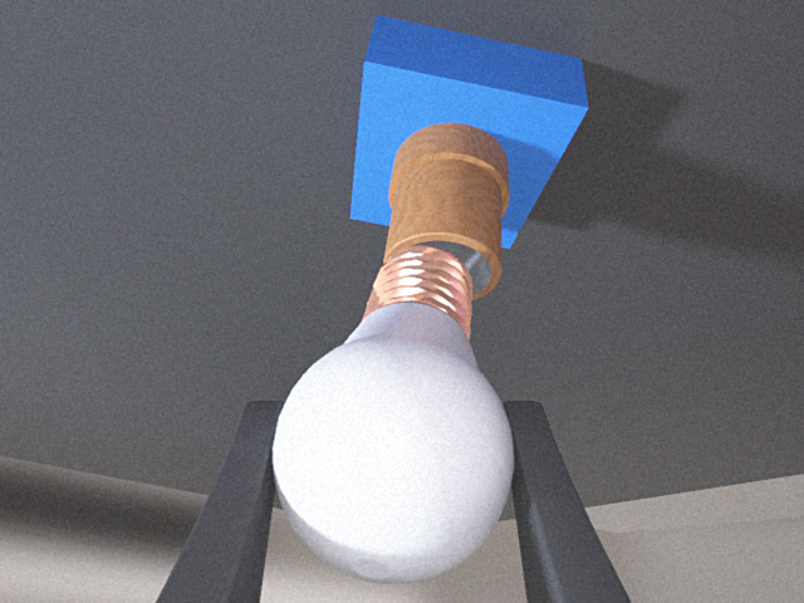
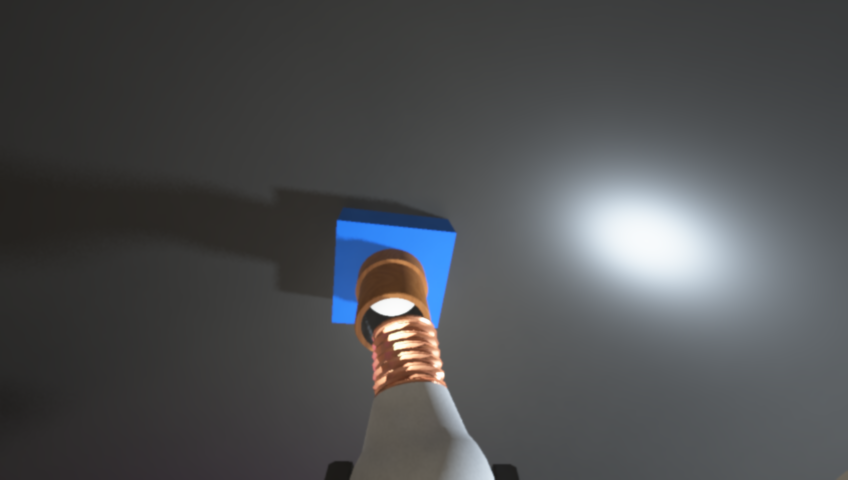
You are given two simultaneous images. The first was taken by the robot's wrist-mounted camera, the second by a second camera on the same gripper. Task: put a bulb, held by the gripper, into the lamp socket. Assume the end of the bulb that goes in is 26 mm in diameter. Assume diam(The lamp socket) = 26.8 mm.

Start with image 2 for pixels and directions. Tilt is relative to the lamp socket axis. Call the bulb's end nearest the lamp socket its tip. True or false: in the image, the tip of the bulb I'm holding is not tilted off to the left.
False

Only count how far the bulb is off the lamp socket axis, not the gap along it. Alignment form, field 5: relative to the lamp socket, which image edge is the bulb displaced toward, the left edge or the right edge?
Right edge

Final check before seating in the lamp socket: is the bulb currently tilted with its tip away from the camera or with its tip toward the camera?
It is tilted with its tip 20° toward the camera.
